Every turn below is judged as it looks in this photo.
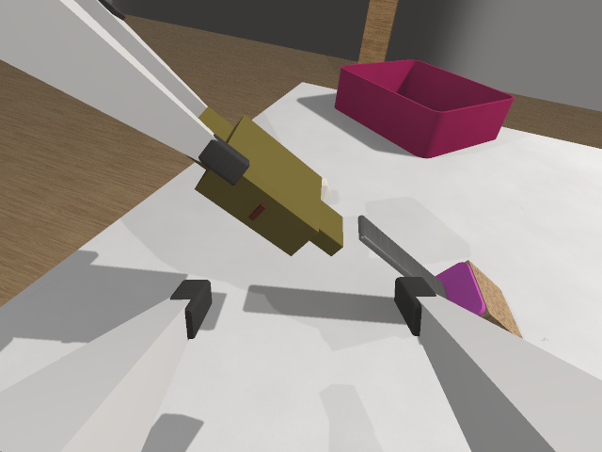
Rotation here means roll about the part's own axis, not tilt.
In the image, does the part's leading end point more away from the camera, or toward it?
away

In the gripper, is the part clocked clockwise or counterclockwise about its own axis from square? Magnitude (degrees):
clockwise, 20 degrees

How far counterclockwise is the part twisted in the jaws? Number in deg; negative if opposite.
-20
